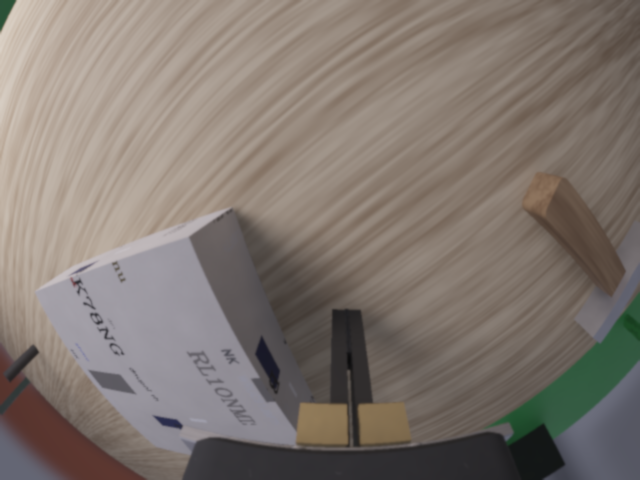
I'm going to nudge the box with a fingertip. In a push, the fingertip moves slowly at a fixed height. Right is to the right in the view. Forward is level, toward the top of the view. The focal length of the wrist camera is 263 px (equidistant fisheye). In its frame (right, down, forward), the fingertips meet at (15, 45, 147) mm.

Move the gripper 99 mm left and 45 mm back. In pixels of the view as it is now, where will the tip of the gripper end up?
(205, 357)

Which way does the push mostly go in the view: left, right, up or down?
left

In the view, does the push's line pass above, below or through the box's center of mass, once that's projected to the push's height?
Through it

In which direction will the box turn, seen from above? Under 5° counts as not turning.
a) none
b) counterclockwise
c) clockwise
a

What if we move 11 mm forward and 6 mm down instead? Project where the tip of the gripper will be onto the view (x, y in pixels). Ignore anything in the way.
(346, 295)
